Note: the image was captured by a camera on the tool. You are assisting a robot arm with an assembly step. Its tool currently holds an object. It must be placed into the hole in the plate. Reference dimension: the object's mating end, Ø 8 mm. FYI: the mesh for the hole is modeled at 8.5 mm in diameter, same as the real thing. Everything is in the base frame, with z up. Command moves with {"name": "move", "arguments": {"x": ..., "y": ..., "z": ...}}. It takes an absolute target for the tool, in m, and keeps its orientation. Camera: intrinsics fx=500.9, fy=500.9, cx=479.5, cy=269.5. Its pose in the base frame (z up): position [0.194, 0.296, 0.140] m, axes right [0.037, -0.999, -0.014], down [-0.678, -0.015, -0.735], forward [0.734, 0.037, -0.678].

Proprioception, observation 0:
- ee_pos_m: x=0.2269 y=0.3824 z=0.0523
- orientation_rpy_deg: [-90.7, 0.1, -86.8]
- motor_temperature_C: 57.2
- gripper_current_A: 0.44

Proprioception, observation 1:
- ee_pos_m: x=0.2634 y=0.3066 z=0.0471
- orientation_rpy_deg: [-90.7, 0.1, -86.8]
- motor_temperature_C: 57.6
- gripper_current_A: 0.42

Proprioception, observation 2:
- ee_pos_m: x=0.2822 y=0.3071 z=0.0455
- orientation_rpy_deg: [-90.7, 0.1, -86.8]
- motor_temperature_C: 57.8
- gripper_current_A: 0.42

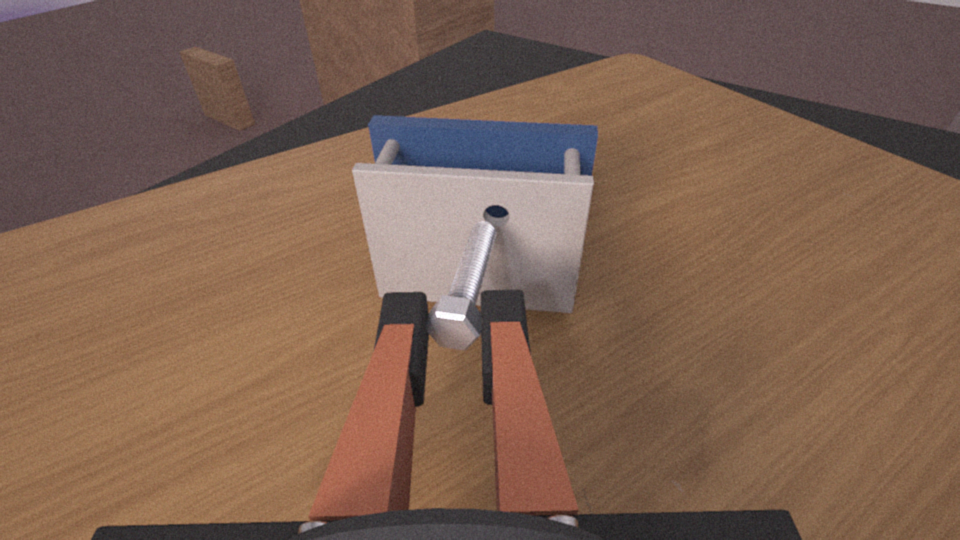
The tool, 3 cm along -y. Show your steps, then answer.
Now at x=0.2822 y=0.3071 z=0.0455
Move by x=0.0000 y=-0.0300 z=0.0000
x: 0.2822 + 0.0000 = 0.2822
y: 0.3071 - 0.0300 = 0.2771
z: 0.0455 + 0.0000 = 0.0455
=> {"name": "move", "arguments": {"x": 0.2822, "y": 0.2771, "z": 0.0455}}
